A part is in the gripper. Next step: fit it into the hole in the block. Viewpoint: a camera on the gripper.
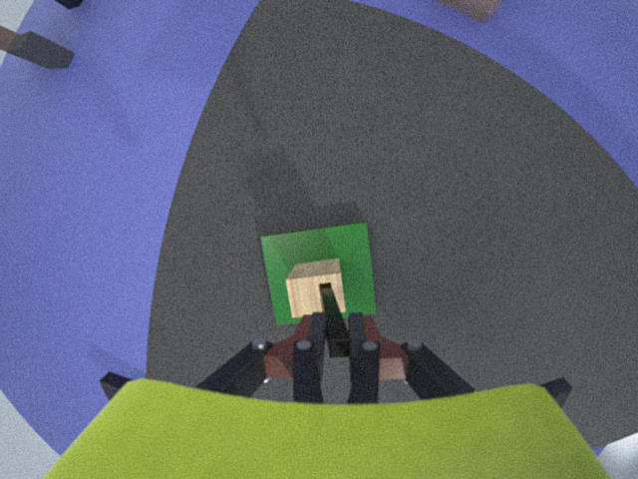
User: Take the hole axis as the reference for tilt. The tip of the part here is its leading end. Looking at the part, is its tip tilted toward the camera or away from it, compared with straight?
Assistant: away
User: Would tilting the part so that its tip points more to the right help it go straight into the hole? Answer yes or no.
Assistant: yes
